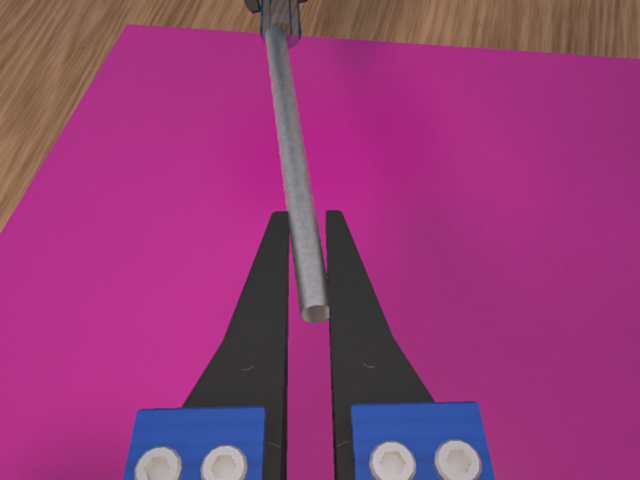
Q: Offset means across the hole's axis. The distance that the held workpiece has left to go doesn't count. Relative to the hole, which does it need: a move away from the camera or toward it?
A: toward

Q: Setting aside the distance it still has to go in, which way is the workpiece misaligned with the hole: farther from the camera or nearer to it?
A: Farther

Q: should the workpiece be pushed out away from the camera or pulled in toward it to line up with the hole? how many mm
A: pulled in toward the camera, 0.6 mm

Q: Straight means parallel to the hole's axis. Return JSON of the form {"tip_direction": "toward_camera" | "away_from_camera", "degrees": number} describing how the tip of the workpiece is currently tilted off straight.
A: {"tip_direction": "away_from_camera", "degrees": 5}

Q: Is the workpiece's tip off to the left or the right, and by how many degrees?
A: The left, 4°

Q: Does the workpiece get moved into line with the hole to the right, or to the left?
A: right
